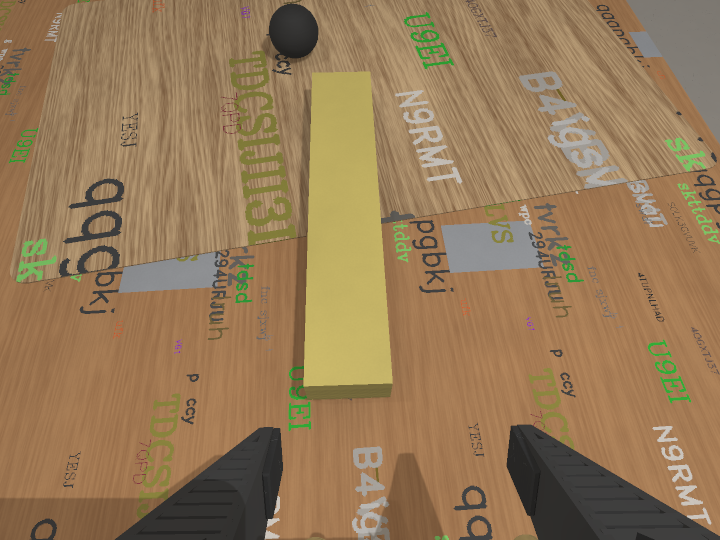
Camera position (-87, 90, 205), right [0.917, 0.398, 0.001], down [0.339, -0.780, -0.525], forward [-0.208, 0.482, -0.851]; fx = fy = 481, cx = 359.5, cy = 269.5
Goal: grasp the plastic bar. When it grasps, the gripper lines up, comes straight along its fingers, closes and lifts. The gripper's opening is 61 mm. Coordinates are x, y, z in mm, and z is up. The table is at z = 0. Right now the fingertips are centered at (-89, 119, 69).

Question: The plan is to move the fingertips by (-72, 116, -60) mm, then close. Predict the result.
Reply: It's held firmly, and lifts cleanly.

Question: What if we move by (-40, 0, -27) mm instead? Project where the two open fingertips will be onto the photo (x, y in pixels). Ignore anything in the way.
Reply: (187, 415) and (369, 413)

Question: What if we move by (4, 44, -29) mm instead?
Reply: (360, 352) and (527, 350)

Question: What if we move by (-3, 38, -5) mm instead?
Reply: (333, 333) and (525, 331)
